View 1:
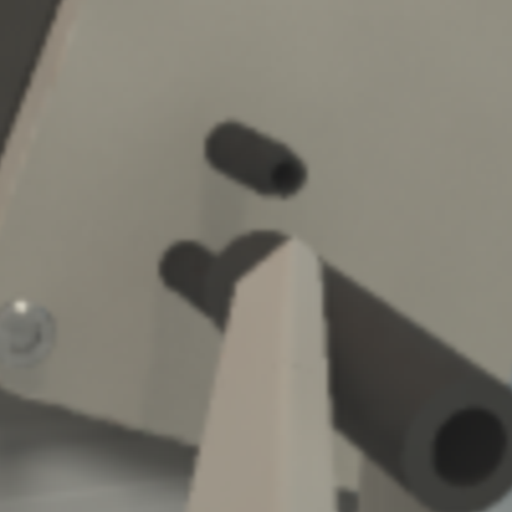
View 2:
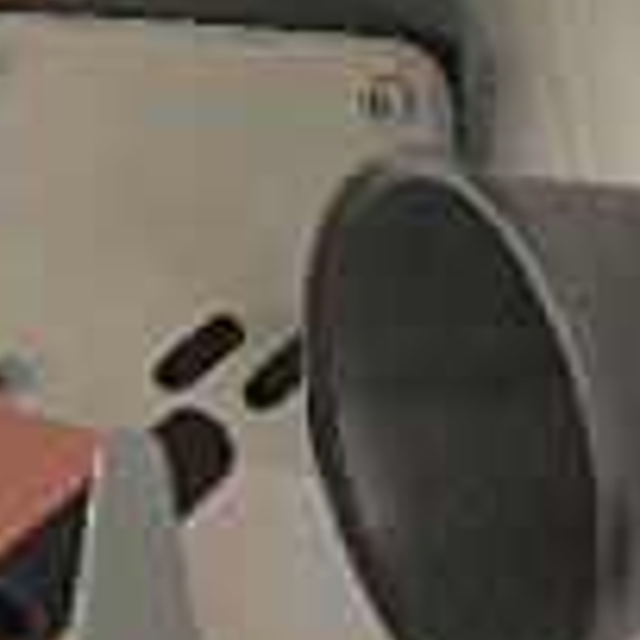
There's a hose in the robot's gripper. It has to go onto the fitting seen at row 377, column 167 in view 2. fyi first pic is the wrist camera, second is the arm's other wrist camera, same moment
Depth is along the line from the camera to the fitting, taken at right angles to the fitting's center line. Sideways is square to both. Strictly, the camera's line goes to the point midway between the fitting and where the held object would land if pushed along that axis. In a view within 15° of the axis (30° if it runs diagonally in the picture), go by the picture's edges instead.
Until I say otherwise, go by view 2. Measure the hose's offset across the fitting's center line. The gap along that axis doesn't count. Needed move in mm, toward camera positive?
-4.3 mm
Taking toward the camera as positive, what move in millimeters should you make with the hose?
-4.3 mm
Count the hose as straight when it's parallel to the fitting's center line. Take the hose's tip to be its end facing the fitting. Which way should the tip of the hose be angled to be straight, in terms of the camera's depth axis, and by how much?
Toward the camera, 2.7°
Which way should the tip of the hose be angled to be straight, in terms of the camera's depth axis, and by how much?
Toward the camera, 2.7°
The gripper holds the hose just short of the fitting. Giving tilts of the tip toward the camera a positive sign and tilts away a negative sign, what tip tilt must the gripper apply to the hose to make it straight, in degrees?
+2.7°
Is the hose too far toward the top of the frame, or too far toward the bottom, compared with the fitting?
Too far toward the bottom
